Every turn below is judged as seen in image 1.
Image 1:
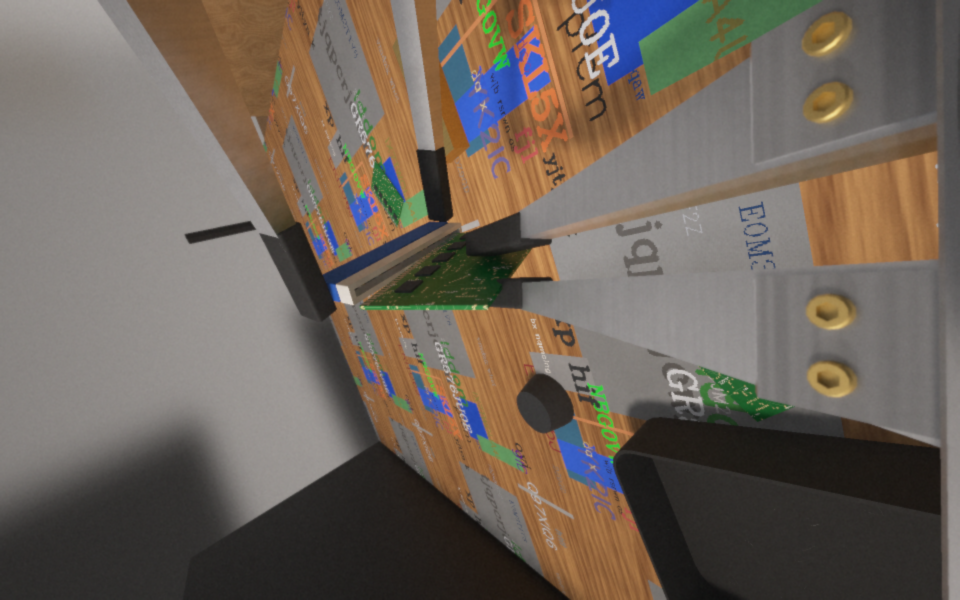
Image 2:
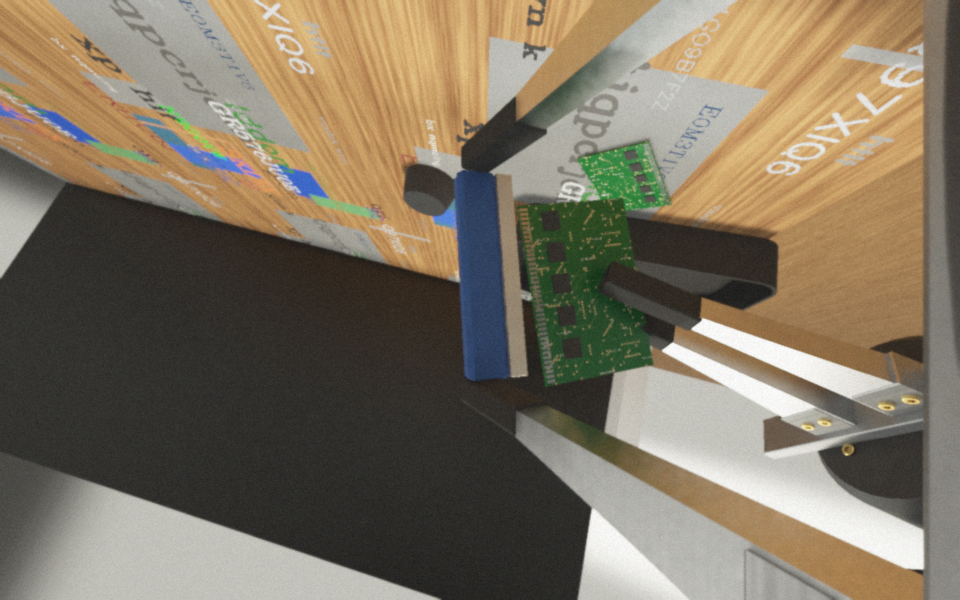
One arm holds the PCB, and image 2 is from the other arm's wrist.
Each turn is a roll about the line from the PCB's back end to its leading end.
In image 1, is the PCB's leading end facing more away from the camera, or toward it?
away
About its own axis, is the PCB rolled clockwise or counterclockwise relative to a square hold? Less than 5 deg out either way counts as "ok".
counterclockwise
